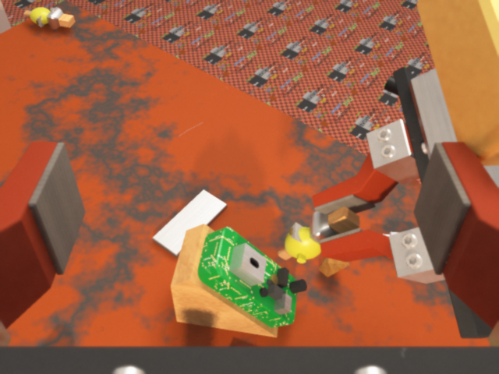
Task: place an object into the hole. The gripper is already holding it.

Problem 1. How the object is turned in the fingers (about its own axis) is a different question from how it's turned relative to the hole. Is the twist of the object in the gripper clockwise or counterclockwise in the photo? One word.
clockwise
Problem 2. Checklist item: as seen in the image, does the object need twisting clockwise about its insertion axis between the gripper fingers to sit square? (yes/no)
No
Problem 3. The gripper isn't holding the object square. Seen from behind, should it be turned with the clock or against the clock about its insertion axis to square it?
It should be turned against the clock.
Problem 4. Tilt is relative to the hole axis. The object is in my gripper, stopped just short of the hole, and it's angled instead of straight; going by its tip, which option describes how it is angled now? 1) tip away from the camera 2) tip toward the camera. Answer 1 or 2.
1
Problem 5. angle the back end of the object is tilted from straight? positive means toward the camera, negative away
+6°
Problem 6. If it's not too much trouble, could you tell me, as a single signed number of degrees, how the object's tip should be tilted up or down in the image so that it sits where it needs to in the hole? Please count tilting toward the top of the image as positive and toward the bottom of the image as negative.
+10°
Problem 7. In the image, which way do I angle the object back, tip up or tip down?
Tip up
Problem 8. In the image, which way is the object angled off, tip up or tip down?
Tip down
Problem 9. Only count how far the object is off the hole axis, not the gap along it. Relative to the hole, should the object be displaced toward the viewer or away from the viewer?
Toward the viewer
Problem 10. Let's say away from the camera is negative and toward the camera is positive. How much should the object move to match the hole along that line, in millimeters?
+8.5 mm
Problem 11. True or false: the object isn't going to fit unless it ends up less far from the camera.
True
